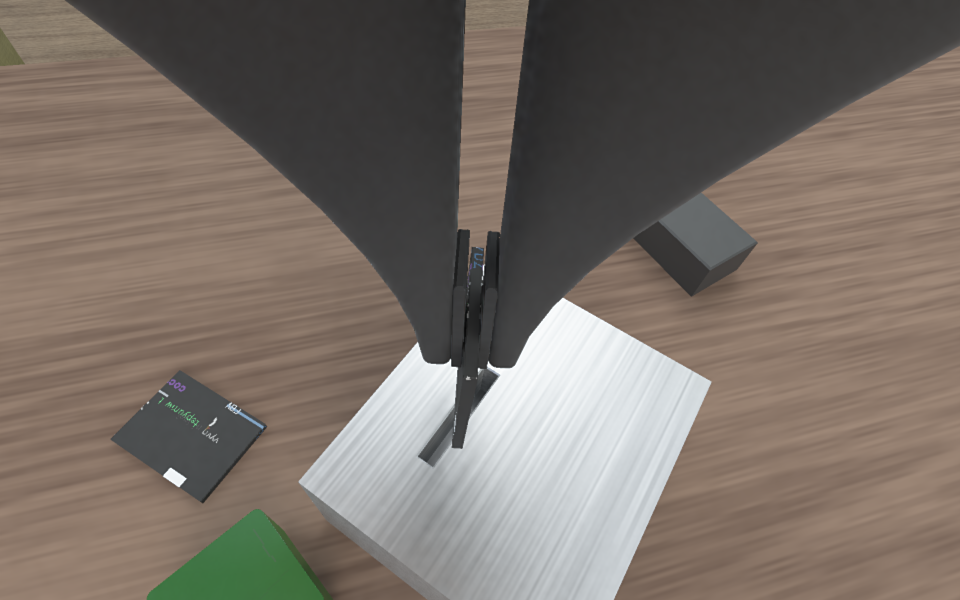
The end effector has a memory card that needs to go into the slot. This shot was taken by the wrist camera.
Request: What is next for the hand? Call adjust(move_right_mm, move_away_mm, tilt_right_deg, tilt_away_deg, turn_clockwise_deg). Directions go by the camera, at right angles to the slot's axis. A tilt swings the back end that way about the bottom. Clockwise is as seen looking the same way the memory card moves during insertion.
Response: adjust(0.4, 0.0, -1, 1, 31)
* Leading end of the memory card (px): (460,390)
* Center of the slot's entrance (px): (460,413)
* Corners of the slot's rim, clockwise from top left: (484,366), (498,375), (432,466), (417,455)
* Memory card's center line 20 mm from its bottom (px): (468,344)
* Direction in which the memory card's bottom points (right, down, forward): [-0.10, 0.54, 0.83]
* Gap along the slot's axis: 12.0 mm
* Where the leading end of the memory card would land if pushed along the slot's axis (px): (458,413)
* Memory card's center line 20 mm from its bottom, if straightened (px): (466,342)
